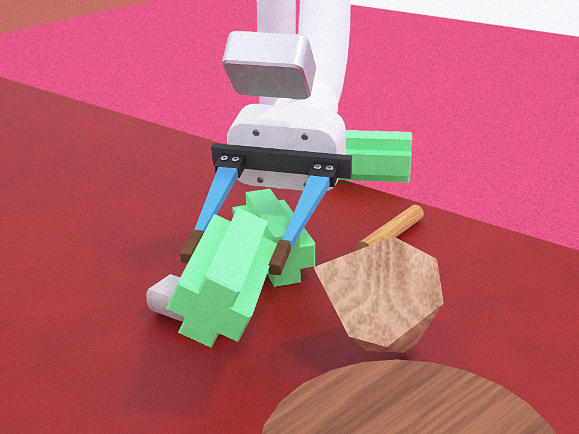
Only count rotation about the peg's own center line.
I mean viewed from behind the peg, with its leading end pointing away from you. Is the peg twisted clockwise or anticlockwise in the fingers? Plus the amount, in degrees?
Anticlockwise, 25 degrees
